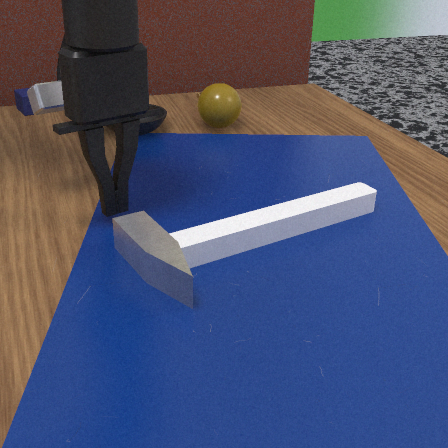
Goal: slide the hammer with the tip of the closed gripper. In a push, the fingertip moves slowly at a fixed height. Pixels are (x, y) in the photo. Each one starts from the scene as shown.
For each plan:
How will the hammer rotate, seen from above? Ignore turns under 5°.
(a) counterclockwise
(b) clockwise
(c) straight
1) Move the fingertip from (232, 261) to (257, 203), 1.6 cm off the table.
a
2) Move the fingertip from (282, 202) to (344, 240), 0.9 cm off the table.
b
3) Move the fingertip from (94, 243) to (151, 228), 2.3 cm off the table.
b
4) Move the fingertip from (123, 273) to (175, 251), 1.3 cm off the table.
a
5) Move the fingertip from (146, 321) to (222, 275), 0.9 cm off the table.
a
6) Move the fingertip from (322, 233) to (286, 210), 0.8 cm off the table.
a
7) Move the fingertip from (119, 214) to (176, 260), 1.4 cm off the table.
a
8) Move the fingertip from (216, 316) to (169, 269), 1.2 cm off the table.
b
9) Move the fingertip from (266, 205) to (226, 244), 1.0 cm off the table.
b
